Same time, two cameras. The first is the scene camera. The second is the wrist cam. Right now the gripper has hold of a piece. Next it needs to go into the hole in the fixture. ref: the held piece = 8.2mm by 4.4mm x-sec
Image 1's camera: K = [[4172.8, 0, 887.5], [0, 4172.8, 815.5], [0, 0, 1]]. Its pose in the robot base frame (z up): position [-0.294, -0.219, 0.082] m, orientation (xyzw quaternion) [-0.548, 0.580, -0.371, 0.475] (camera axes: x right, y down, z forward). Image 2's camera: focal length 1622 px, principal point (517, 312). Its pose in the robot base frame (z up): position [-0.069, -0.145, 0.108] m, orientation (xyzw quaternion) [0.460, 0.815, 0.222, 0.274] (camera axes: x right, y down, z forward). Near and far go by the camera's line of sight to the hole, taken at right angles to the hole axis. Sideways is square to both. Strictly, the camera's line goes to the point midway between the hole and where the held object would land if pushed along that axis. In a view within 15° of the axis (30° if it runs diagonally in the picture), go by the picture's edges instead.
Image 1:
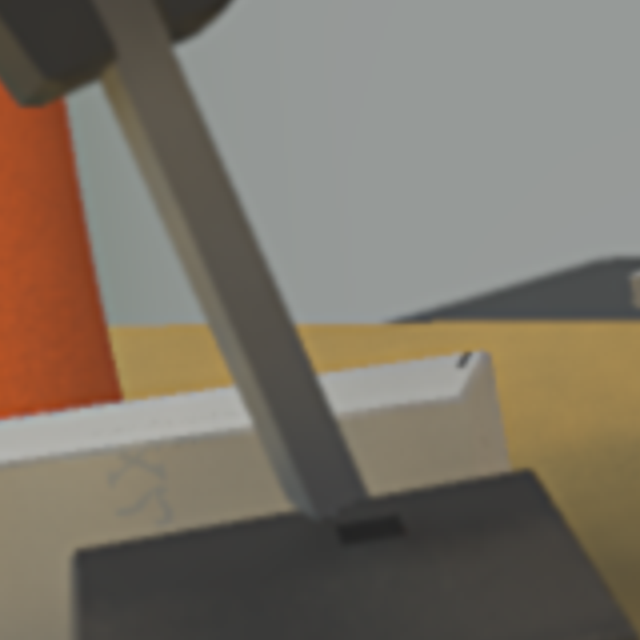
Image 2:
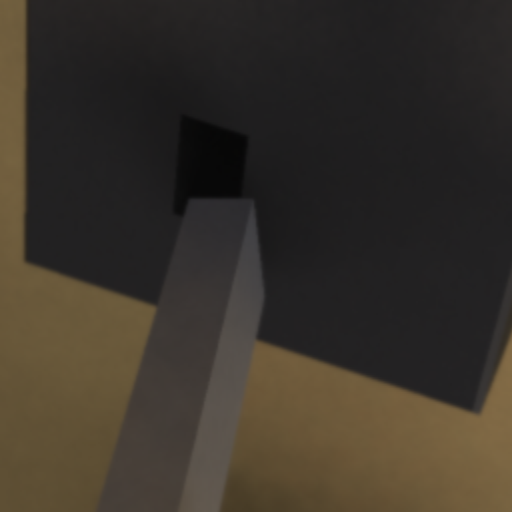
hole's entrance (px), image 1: (370, 529)
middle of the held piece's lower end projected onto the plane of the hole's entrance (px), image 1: (333, 526)
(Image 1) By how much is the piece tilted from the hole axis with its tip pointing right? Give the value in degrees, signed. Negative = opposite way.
+13
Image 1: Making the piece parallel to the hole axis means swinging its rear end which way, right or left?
right
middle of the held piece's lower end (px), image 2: (228, 247)
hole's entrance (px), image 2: (209, 175)
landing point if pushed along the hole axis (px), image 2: (238, 231)
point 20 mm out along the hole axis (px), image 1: (322, 264)
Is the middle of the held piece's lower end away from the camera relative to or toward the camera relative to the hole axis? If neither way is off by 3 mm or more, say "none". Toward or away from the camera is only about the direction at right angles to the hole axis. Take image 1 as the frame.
away
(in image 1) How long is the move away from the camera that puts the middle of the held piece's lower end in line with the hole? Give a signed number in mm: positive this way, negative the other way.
-4
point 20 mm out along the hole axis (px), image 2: (81, 360)
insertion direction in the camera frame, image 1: [0.14, 0.95, 0.27]
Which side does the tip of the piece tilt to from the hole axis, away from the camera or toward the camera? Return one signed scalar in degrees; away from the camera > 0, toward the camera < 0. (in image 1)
+6
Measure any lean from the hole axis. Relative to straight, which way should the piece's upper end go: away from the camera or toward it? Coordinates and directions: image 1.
Its upper end should go away from the camera.
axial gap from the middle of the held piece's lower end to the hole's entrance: 2 mm
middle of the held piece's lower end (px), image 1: (329, 500)
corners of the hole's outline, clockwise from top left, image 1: (335, 525), (398, 513), (407, 534), (342, 546)
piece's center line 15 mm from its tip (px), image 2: (193, 384)
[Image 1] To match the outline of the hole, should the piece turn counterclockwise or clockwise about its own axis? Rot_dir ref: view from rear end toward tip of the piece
clockwise
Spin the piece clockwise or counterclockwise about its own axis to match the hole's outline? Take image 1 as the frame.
clockwise
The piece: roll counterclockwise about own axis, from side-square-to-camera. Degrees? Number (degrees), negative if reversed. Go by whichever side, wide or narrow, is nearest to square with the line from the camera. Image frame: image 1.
+11
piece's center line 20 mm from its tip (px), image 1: (221, 258)
